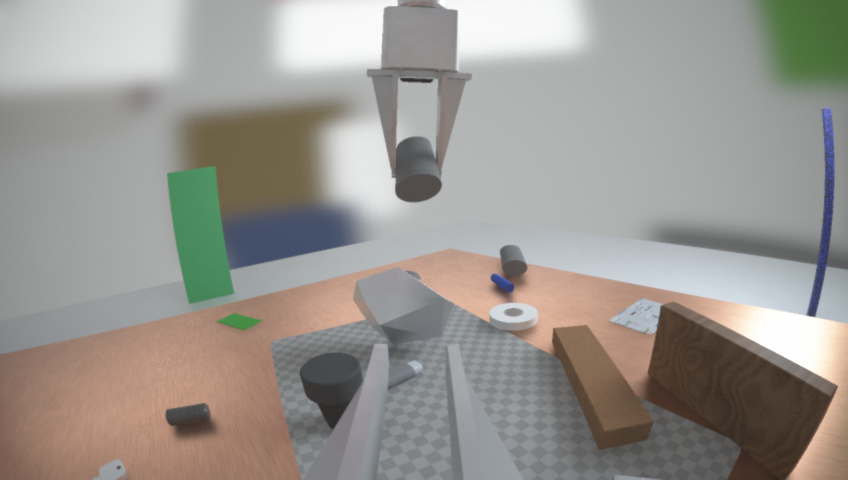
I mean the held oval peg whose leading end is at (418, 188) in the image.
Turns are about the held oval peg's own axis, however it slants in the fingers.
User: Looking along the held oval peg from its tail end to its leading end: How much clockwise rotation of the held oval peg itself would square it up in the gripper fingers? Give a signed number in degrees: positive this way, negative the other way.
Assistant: -15

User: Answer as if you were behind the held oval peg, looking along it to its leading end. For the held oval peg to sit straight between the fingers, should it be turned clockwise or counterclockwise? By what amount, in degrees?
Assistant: counterclockwise, 15 degrees
